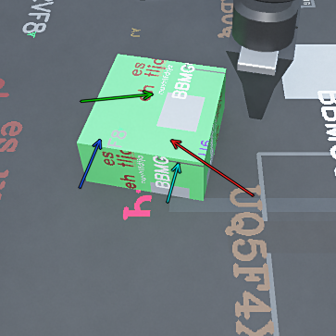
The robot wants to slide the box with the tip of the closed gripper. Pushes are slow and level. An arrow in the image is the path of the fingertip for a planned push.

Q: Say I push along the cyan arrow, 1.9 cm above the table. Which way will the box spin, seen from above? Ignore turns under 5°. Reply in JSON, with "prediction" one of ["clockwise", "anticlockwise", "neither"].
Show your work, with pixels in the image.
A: The push goes from (167, 202) to (178, 164).
In the image, it goes mostly up.
The center of mass is at (158, 123).
The push's line passes right of the center of mass.
Pushing up, right of the center of mass, turns it counterclockwise.
Answer: {"prediction": "anticlockwise"}
